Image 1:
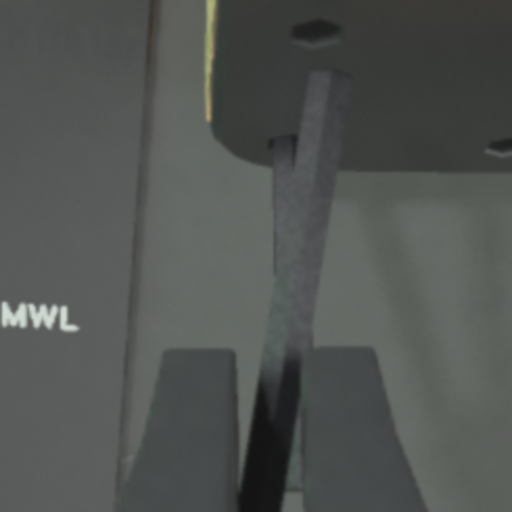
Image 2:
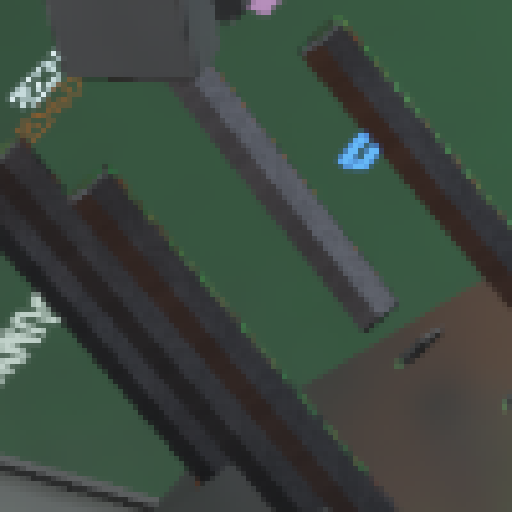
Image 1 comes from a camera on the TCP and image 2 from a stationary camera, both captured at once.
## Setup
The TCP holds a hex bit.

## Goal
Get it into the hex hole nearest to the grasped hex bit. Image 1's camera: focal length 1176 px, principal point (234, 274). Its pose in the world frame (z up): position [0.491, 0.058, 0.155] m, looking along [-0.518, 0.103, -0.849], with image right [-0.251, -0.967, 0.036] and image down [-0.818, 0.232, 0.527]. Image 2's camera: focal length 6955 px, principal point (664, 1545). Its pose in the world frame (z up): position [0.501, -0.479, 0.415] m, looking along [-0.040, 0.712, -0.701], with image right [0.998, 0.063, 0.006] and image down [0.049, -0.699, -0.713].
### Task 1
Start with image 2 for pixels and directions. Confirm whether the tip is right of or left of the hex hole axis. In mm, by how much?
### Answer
left, 1.0 mm
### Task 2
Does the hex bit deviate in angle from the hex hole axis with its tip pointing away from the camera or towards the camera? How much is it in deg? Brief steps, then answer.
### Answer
If it were straight, the hex bit would be seen about 78° from end-on
It's seen about 89° from end-on
Its rear end leans 89 - 78 = 11° away from the camera, so its tip points towards the camera
=> towards, 11°
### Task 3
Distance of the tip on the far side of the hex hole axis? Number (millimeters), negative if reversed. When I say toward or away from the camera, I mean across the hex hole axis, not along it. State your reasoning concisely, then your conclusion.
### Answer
Image 2: tip at (382, 319), hex hole at (420, 347)
Image 1: tip at (331, 76), hex hole at (316, 34)
Let g be the gap along the axis, d the offset away from image 2's camera, and s the offset to the right in image 2
s ≈ -1.0 mm
In image 2 it looks 4.2 mm out along the axis: 0.98 g + 0.22 d = 4.2
In image 1 it looks 1.4 mm across the axis (right is positive): -0.85 d - 0.52 s = 1.4
Solving: g = 4.5 mm, d = -1.0 mm
=> -1.0
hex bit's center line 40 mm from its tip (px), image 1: (264, 476)
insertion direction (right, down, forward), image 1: [-0.01, -0.96, 0.29]
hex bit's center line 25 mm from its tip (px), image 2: (212, 102)
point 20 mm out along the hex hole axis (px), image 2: (282, 181)
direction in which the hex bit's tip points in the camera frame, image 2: [0.62, 0.77, 0.18]
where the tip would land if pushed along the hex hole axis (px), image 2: (413, 356)
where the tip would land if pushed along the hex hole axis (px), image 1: (330, 35)
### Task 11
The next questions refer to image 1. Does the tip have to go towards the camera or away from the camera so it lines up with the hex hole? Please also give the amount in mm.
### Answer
towards, 0.3 mm
